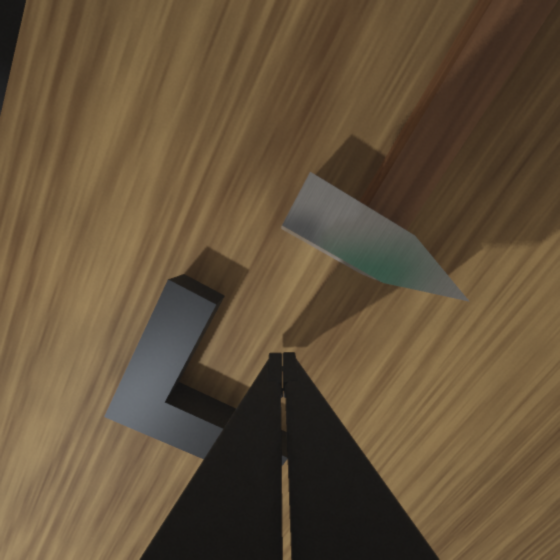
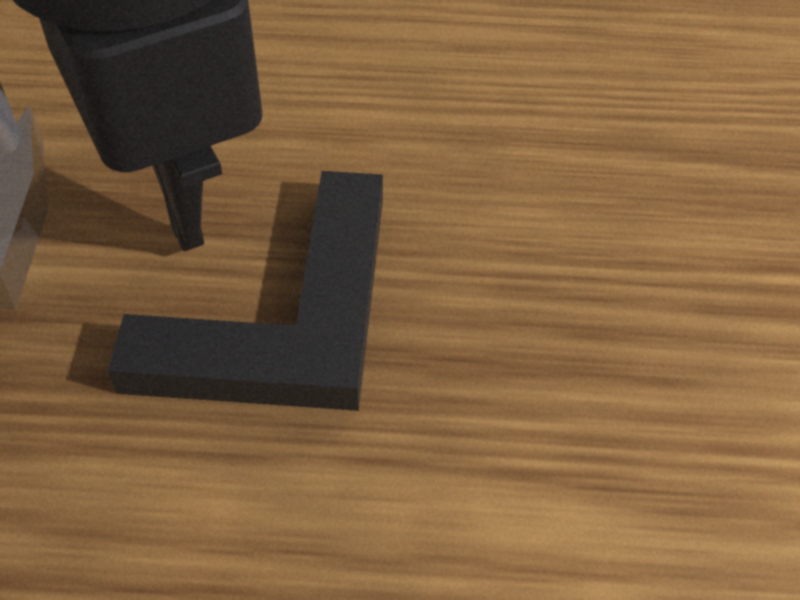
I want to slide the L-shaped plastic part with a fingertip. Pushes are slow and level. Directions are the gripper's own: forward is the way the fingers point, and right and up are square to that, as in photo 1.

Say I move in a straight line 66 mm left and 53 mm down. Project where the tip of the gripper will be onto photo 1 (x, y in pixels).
(176, 438)

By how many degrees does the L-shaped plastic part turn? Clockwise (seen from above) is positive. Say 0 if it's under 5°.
28

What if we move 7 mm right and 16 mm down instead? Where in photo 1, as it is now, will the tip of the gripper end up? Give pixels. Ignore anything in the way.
(294, 383)

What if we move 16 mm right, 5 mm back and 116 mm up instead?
(315, 108)

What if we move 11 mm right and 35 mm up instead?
(302, 298)

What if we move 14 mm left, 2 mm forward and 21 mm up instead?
(255, 323)
